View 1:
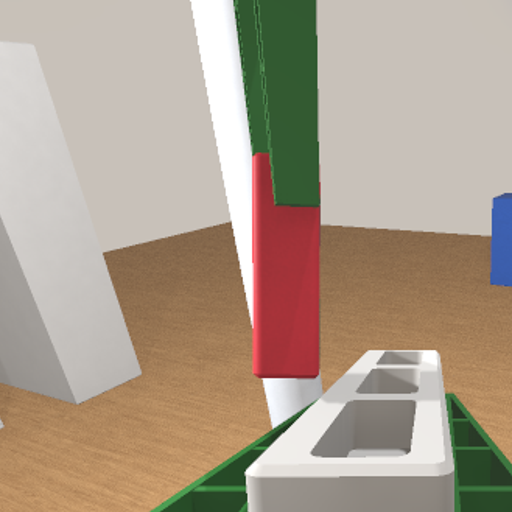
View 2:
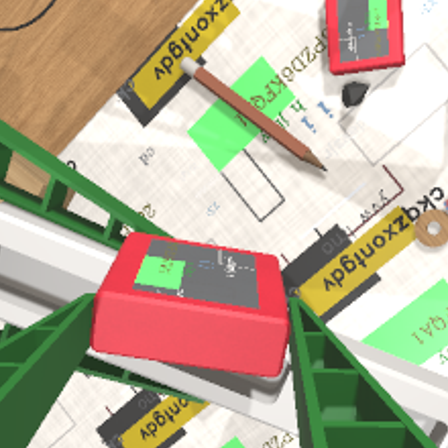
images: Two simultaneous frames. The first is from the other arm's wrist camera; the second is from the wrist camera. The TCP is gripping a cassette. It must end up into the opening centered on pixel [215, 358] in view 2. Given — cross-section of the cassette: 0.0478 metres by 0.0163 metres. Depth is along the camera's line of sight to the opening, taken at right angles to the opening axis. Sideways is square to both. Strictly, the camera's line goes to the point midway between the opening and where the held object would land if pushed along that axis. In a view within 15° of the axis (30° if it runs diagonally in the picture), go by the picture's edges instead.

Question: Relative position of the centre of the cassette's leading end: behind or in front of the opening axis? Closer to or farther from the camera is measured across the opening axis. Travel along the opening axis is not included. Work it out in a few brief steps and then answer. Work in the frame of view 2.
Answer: View 2: leading end at [200, 267], opening at [215, 358]
View 1: leading end at [291, 374], opening at [392, 379]
Let g be the gap along the axis, d the offset away from view 2's camera, and s the offset to the right in view 2
s ≈ -16.3 mm
In view 2 it looks -25.7 mm out along the axis: 0.39 g + 0.92 d + 0.08 s = -25.7
In view 1 it looks 1.9 mm out along the axis: 0.99 g - 0.02 d + 0.16 s = 1.9
Solving: g = 4.0 mm, d = -28.2 mm
Answer: in front
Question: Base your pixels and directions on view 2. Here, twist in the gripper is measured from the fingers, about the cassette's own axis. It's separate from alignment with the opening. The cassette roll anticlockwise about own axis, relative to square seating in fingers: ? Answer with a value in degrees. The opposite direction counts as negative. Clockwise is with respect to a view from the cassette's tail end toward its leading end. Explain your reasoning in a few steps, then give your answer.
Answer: Across its leading end, its midline runs from [128, 255] to [272, 278]
Square in the fingers, that would run from [127, 266] to [273, 267]
So it's rolled about 9° clockwise
Answer: -9
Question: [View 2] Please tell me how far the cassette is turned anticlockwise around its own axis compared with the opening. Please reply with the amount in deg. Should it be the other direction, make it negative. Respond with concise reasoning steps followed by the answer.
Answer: Across its leading end, its midline runs from [128, 255] to [272, 278]
Matched to the opening, that would run from [131, 241] to [267, 291]
So it's rolled about 12° anticlockwise
Answer: 12
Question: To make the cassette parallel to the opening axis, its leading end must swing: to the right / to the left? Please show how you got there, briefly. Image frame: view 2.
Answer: Leading end at [200, 267]
50 mm back along its center line: [191, 330]
If it were straight, that would be at [171, 316]
The difference has a component of 23.9 px to the right
At about 4.06 px/mm, that's 23.9 / 4.06 = 5.9 mm
Its tail end leans asin(5.9 / 50) = 7° that way, so its leading end points to the left
Answer: right
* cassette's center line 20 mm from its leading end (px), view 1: [291, 306]
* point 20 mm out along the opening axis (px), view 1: [390, 317]
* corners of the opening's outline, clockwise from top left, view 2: [155, 306], [294, 362], [273, 407], [137, 353]
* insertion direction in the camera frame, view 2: [0.06, -0.31, 0.95]
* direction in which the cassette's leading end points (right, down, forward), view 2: [-0.04, -0.38, 0.92]
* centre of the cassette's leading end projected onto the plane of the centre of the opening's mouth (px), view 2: [202, 263]
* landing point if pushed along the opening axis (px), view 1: [291, 387]
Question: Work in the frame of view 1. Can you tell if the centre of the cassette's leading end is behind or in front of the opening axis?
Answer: in front
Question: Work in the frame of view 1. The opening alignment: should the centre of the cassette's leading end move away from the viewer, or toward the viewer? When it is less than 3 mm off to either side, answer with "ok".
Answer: away
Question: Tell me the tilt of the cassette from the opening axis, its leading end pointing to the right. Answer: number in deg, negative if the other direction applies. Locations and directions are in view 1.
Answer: -3
